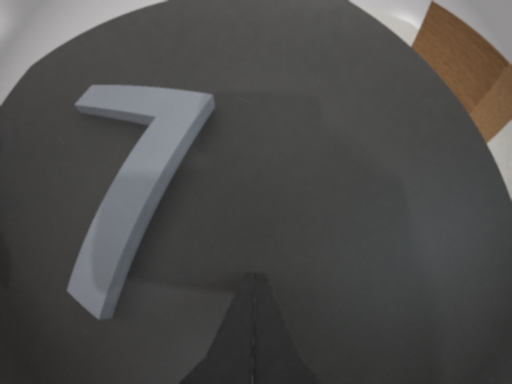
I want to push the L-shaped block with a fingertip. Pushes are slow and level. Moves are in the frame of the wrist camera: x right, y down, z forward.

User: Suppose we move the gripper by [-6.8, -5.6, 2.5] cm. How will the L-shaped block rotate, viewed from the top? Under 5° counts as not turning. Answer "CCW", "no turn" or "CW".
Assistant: no turn

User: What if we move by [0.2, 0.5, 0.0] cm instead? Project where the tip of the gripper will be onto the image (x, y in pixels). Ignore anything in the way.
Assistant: [258, 288]

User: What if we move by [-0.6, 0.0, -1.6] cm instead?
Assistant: [236, 294]
